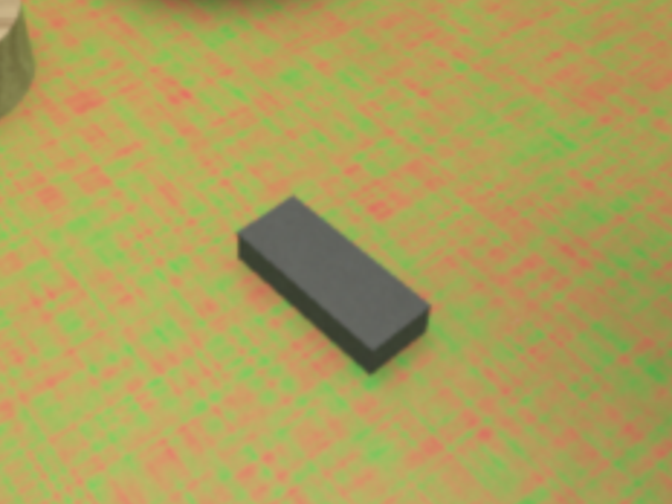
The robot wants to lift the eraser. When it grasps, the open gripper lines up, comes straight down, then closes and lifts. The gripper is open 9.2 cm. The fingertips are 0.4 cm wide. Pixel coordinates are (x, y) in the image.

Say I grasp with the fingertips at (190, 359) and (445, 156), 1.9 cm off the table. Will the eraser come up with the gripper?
No
